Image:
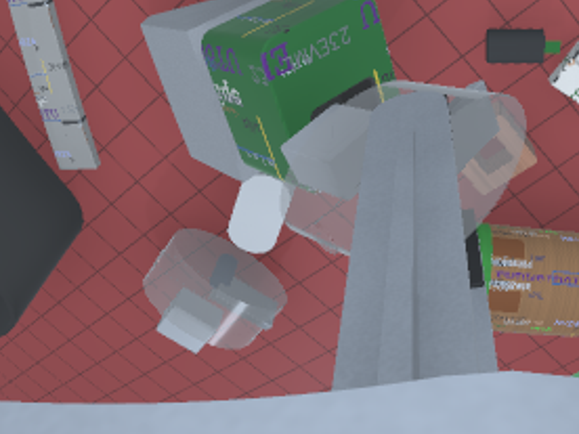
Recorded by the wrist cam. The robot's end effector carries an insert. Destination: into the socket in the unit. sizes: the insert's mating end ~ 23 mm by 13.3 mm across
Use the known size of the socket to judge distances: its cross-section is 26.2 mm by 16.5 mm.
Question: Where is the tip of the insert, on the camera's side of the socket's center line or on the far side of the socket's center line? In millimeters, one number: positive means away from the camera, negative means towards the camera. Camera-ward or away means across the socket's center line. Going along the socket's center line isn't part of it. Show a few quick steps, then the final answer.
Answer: Tip at (315, 142), socket at (349, 117)
Gap along the axis ≈ 6.9 mm
Pushed straight in, it lands at (302, 138)
Its miss has a component of 40.3 px towards the camera
Scale that way ≈ 2.47 px/mm
Offset = 40.3 / 2.47 = 16.3 mm
So: -16.3
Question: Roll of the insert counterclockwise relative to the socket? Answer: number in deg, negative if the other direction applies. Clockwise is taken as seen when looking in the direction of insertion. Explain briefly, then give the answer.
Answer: Across its tip, its midline runs from (289, 164) to (340, 121)
Matched to the socket, that would run from (287, 160) to (342, 125)
So it's rolled about 7° counterclockwise
So: 7
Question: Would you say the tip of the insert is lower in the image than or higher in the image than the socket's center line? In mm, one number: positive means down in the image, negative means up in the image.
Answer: 10.2
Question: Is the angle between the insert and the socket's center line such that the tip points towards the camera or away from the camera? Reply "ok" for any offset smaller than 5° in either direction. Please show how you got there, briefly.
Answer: Tip at (315, 142)
50 mm back along its center line: (438, 175)
If it were straight, that would be at (439, 180)
The difference has a component of 2.9 px towards the camera
At about 2.66 px/mm, that's 2.9 / 2.66 = 1.1 mm
Its back end leans asin(1.1 / 50) = 1° that way, so its tip points away from the camera
So: ok
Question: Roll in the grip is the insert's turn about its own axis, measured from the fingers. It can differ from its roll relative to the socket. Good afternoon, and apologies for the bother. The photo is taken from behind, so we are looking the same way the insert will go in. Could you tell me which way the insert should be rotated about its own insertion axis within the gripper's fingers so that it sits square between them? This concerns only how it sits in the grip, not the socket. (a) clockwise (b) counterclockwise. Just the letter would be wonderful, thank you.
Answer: a
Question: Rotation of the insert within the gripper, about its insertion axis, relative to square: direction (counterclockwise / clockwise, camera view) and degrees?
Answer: counterclockwise, 7°
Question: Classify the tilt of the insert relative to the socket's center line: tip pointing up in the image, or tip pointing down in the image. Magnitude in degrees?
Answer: down, 1°
